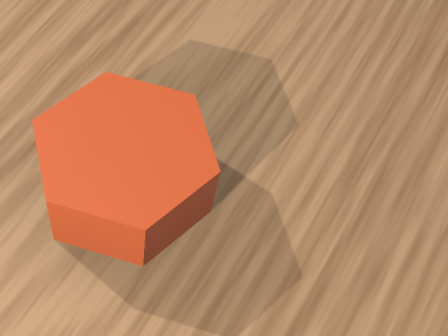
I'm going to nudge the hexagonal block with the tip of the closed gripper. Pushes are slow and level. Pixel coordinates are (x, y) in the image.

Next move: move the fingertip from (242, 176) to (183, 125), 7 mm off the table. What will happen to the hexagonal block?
It slides, and turns counterclockwise by about 20° (seen from above).
